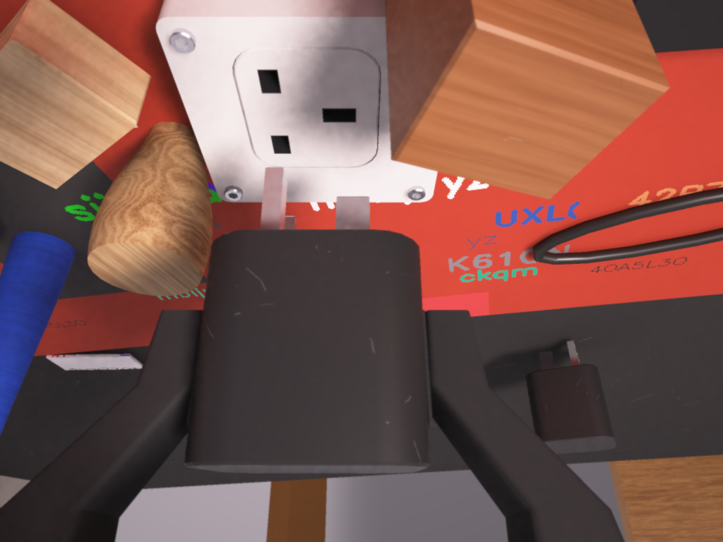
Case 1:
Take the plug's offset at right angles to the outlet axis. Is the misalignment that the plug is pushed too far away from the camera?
Yes
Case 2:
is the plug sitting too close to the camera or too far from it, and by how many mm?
too far from the camera, 1.2 mm
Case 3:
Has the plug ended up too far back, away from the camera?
Yes
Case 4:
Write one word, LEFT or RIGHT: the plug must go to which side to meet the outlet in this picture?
LEFT
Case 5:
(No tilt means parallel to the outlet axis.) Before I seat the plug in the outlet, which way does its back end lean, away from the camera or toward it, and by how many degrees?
Away from the camera, by 7 degrees.
